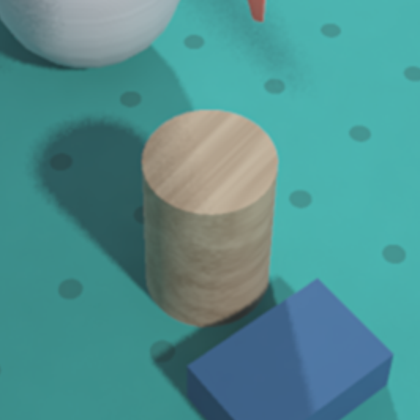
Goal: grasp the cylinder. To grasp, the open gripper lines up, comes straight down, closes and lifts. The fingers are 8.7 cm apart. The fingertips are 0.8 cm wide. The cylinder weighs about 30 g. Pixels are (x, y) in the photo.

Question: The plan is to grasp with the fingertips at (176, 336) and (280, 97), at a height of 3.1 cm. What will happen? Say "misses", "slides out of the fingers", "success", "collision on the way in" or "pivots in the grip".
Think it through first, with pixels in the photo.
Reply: Way in: clear.
The fingers overlap it by 2.0 cm from their tips.
Width at the pads: 3.4 cm
Once gripped, the pads press on it about 10° from head-on.
Weight: about 30 g
Center of mass: (208, 220), 0.6 cm horizontally from the middle of where it's gripped
The pads can hold that.
Answer: success
